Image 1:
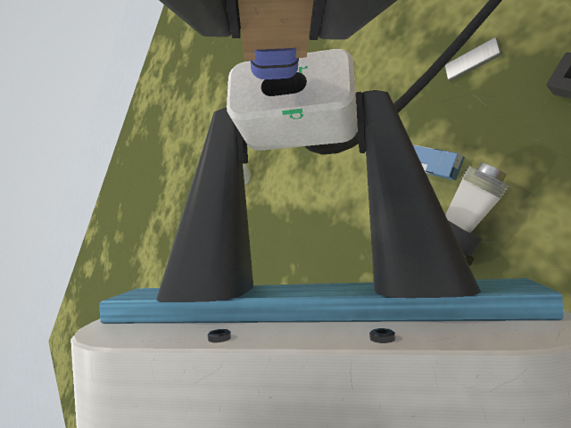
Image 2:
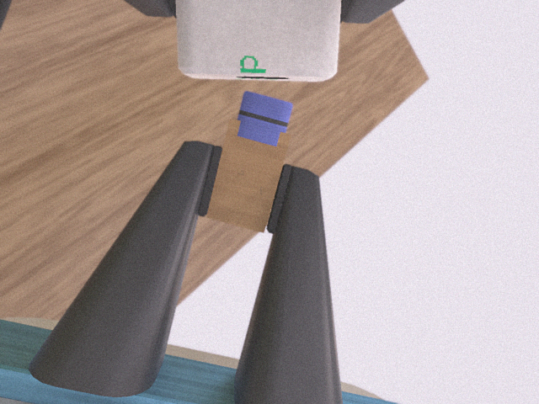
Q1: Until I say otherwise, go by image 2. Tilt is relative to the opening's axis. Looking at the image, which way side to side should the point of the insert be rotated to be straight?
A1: Left
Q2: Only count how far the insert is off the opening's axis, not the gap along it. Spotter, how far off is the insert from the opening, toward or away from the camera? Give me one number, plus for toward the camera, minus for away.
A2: -2 mm
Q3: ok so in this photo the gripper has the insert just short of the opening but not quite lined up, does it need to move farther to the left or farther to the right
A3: farther to the left
